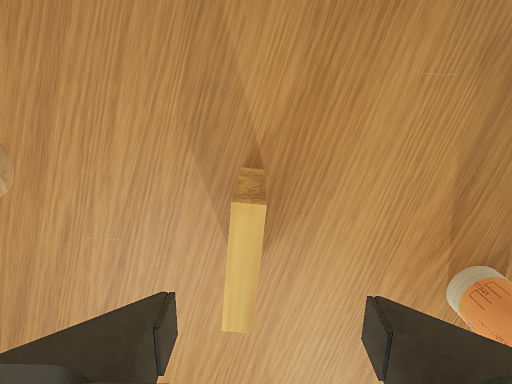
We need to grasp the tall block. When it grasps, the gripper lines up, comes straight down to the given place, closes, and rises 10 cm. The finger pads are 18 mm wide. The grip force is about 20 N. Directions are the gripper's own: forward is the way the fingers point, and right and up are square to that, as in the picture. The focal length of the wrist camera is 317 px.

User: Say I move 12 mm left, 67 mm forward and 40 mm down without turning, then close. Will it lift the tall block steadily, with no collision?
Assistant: Yes

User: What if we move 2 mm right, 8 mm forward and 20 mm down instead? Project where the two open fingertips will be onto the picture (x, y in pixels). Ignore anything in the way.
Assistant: (189, 342) and (355, 346)

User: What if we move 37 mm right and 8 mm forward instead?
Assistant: (280, 301) and (455, 305)

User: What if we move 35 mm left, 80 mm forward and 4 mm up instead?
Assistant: (151, 217) and (262, 219)

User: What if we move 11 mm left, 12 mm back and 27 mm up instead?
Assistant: (122, 260) and (348, 264)

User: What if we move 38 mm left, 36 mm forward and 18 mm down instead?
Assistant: (118, 294) and (255, 297)

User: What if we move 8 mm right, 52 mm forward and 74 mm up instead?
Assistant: (215, 93) and (363, 95)
